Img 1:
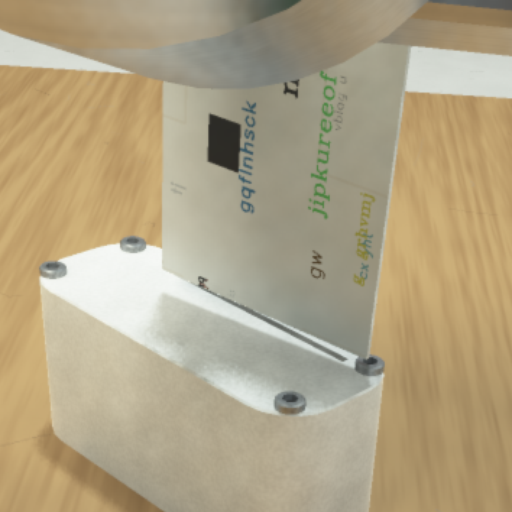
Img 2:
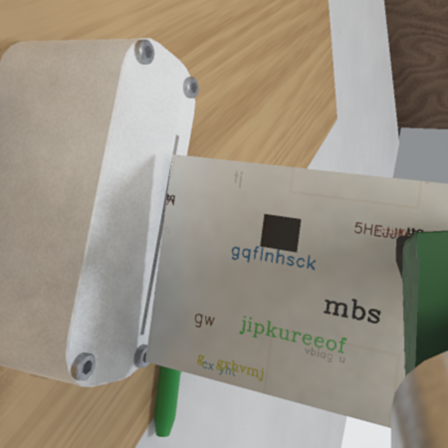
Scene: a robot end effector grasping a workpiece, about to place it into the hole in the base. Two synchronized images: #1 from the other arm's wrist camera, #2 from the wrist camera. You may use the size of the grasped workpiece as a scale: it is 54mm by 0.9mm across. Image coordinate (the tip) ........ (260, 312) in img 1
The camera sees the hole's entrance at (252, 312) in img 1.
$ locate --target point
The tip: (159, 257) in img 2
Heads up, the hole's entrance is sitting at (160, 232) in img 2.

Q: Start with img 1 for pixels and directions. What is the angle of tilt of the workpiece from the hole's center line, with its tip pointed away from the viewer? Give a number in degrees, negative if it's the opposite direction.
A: 2
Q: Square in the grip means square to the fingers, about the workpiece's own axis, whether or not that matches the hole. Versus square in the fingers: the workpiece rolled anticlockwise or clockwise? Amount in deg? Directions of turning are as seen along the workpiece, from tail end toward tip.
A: 27° clockwise
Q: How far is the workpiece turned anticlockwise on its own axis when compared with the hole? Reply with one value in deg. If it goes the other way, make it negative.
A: 8
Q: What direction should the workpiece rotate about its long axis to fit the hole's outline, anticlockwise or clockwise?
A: clockwise
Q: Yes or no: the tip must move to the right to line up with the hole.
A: no
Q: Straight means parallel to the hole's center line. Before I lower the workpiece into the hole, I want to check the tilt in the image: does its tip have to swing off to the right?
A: Yes
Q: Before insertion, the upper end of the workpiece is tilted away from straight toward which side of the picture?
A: Right
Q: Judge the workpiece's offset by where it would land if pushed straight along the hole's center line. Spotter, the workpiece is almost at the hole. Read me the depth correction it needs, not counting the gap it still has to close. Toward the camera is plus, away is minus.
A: -7.8 mm
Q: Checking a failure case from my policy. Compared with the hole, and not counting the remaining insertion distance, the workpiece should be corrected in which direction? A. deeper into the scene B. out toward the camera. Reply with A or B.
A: A
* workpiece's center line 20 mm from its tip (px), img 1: (266, 221)
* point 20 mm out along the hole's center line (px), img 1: (255, 223)
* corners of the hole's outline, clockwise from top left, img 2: (175, 136), (179, 137), (144, 332), (140, 333)
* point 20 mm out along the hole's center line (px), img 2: (226, 240)
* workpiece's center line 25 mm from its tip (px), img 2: (246, 274)
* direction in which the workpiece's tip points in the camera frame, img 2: [-0.93, -0.12, 0.34]
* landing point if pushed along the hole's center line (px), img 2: (146, 255)
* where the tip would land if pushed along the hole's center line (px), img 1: (259, 329)
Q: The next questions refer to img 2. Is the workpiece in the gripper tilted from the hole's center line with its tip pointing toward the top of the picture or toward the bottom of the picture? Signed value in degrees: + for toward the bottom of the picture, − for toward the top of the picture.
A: -2
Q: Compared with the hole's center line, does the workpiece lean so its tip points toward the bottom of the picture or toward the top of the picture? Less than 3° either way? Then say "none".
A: none
